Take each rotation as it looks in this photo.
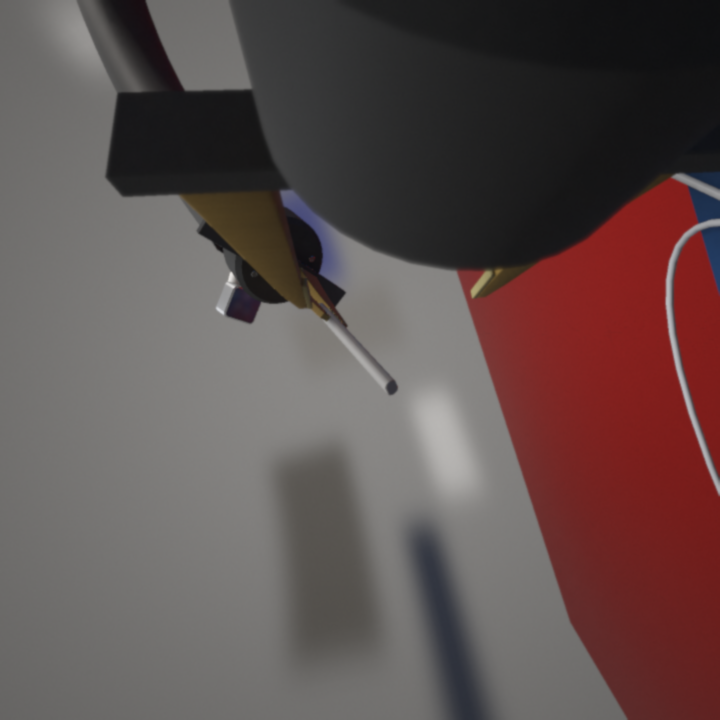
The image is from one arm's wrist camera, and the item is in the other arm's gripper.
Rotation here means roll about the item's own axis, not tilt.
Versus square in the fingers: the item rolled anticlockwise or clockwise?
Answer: Clockwise
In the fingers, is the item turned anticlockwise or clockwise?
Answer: Clockwise
